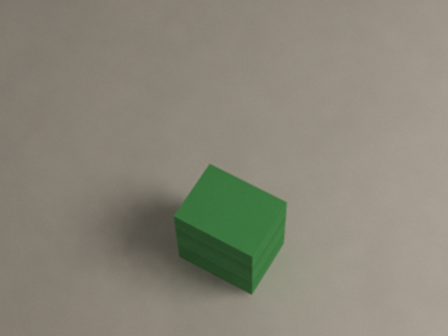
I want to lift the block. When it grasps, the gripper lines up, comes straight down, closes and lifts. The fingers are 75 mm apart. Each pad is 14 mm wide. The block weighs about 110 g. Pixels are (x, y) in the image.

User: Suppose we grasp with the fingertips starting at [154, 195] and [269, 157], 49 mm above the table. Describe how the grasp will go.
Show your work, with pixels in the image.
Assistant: Way in: clear.
The fingers overlap it by 6 mm from their tips.
They meet a corner or a slope.
That's too steep for friction to hold.
Answer: It slips out as the fingers close.
